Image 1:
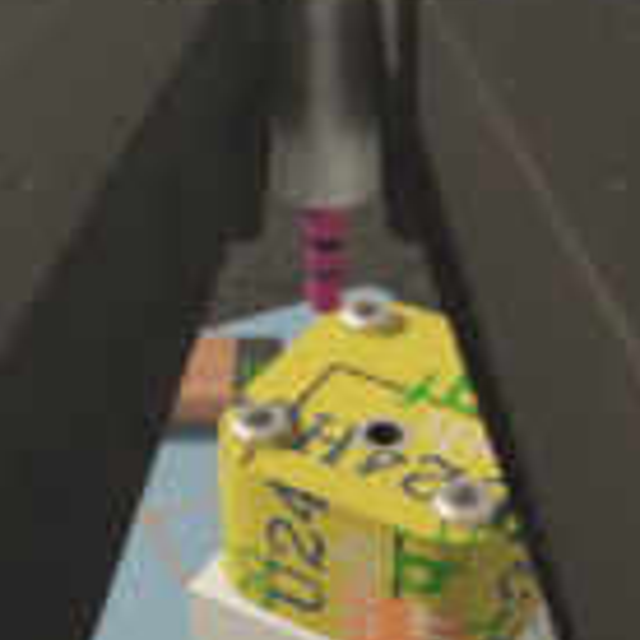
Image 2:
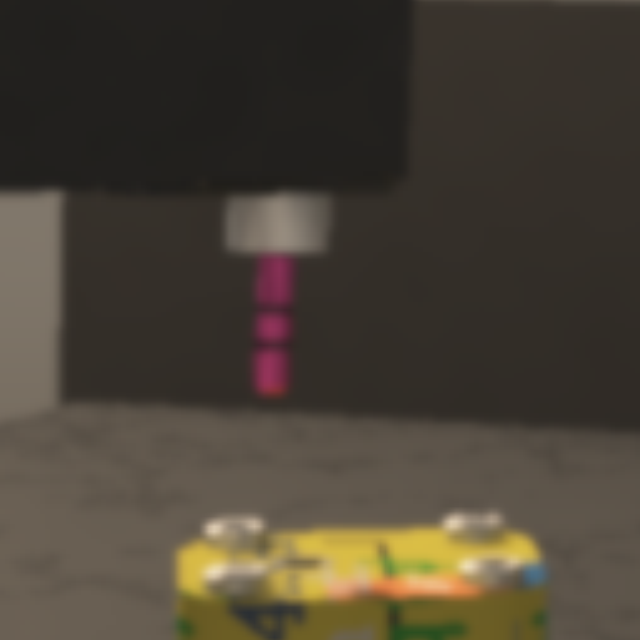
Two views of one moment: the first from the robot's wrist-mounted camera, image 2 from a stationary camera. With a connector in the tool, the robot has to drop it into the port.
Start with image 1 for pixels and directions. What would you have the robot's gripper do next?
Tilt the connector's rear end 2.3° toward the viewer, pivoting on its tip. Shift the connector 6 mm to the right. Then slide it straight in.
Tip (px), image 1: (326, 308)
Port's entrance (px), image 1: (383, 434)
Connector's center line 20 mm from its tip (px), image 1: (325, 129)
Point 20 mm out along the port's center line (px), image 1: (389, 275)
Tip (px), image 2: (271, 391)
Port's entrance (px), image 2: (302, 563)
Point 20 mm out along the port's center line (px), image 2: (305, 357)
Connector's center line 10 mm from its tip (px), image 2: (275, 289)
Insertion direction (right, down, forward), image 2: [-0.01, 1.00, -0.05]
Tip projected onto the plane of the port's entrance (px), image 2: (268, 554)
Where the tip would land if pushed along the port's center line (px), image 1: (325, 434)
